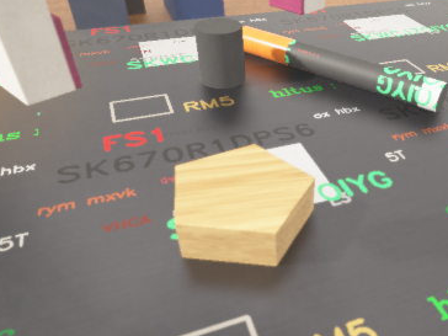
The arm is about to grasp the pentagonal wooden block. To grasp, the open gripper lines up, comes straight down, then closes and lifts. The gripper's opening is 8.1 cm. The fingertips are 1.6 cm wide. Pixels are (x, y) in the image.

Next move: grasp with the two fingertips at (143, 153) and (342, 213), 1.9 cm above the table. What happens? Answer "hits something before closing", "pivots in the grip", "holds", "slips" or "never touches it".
never touches it
